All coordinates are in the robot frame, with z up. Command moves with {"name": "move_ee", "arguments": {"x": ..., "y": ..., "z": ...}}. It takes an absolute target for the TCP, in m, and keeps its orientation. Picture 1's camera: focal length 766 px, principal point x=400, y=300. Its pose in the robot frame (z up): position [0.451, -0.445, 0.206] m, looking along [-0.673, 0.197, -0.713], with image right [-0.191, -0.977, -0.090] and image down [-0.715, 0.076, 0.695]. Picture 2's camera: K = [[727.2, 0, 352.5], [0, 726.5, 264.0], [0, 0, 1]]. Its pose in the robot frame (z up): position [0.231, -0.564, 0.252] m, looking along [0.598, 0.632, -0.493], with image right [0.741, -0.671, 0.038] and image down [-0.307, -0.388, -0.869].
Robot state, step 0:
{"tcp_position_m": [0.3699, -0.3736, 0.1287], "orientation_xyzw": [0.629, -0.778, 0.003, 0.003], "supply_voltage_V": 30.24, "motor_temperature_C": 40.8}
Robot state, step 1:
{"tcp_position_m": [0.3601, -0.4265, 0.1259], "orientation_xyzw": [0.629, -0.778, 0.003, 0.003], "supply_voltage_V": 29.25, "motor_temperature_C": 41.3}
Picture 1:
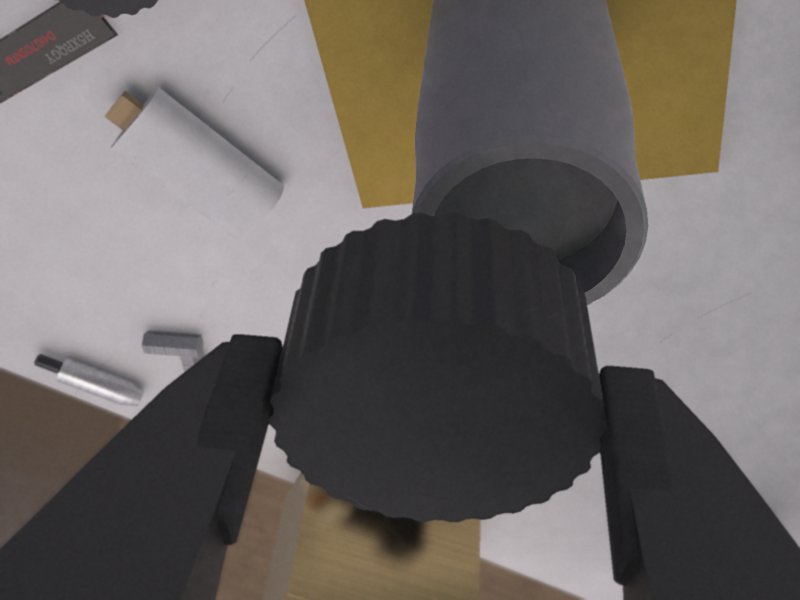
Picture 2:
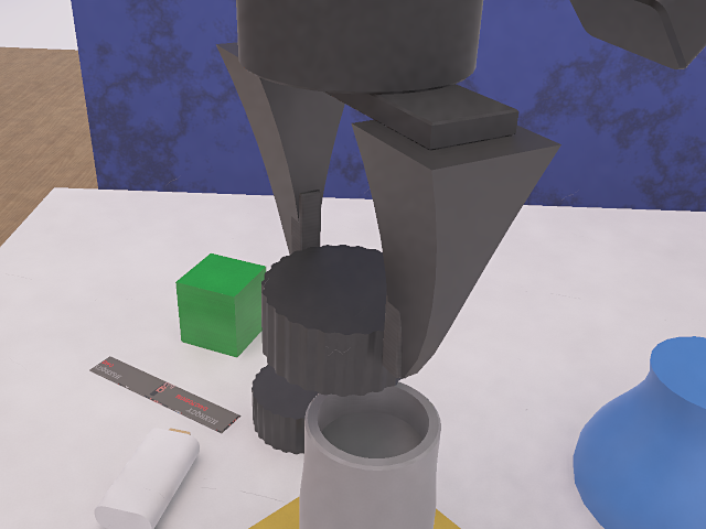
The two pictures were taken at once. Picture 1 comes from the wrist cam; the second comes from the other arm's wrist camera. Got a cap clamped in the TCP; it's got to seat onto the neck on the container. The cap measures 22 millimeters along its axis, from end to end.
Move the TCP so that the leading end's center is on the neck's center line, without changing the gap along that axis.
{"name": "move_ee", "arguments": {"x": 0.3609, "y": -0.4419, "z": 0.1259}}
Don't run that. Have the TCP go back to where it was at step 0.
{"name": "move_ee", "arguments": {"x": 0.3699, "y": -0.3736, "z": 0.1287}}
